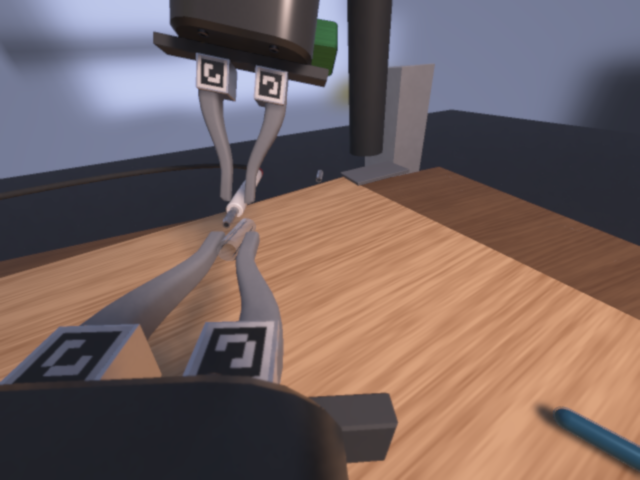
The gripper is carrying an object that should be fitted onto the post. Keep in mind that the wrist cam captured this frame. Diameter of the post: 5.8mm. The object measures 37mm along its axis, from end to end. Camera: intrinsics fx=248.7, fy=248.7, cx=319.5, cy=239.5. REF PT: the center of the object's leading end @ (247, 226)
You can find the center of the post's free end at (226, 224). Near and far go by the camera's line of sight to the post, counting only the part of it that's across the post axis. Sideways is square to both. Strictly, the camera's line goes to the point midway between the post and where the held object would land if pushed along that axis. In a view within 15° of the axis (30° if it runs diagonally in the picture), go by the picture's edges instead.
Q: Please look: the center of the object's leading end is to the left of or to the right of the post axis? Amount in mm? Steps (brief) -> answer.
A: Leading end at (247, 226), post at (226, 224)
Gap along the axis ≈ 3.0 mm
Pushed straight on, it lands at (248, 224)
Its miss has a component of 19.5 px to the right
Scale that way ≈ 1.86 px/mm
Offset = 19.5 / 1.86 = 10.5 mm
Final answer: Right, 10.5 mm

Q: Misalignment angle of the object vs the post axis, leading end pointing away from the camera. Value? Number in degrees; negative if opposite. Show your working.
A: If it were straight, the object would be seen about 28° from end-on
It's seen about 20° from end-on
Its back end leans 28 - 20 = 8° nearer to the camera, so its leading end points further from the camera
Final answer: 8

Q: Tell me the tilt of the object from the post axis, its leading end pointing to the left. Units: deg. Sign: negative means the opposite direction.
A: -6
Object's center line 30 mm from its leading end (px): (232, 244)
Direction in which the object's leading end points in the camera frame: [-0.06, -0.32, 0.94]
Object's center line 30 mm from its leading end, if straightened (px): (235, 255)
